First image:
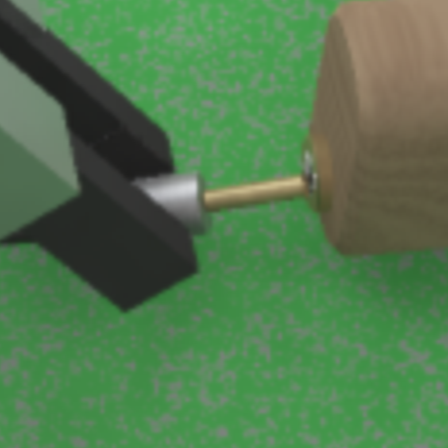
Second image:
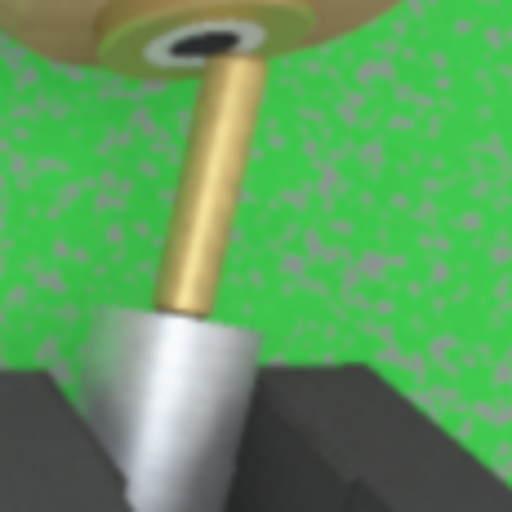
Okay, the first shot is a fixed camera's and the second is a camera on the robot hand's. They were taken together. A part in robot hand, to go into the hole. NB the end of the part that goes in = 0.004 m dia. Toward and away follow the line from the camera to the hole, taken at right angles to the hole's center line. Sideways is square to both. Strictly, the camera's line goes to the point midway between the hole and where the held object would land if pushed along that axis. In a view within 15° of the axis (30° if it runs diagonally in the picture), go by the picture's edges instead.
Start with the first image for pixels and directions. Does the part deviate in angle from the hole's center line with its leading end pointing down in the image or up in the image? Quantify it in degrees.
up, 4°

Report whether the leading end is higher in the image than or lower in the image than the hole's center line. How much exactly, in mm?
lower, 1.9 mm

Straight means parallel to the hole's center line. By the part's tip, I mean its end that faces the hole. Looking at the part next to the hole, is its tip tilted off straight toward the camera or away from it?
Its tip is tilted off toward the camera.

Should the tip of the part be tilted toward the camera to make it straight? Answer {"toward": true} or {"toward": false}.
{"toward": false}

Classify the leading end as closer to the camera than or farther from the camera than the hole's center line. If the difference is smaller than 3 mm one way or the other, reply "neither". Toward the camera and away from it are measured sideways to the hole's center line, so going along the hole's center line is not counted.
neither

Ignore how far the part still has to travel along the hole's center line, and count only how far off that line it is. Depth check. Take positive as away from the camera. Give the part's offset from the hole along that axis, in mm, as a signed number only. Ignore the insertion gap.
-1.4
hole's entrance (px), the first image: [309, 173]
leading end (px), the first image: [308, 185]
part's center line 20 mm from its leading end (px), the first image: [192, 203]
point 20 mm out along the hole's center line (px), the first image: [192, 184]
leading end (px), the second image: [239, 54]
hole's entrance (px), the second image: [204, 44]
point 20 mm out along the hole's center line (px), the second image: [233, 333]
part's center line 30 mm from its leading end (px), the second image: [140, 486]
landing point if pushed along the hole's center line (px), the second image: [238, 45]
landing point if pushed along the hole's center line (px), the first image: [312, 185]
